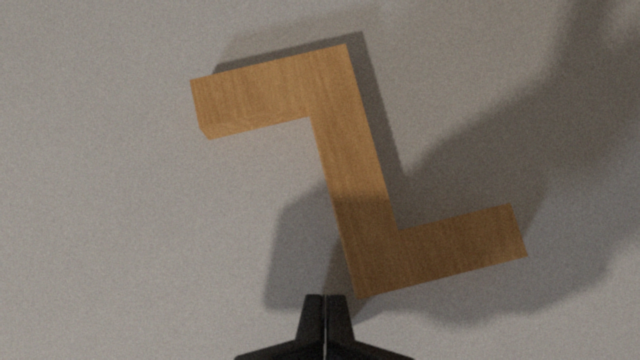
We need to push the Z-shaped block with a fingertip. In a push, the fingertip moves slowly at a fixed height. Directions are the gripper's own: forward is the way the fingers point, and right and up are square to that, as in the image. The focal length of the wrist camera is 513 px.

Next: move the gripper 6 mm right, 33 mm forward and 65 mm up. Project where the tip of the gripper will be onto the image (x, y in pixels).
[342, 112]

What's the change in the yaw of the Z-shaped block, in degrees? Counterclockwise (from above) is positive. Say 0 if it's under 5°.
0
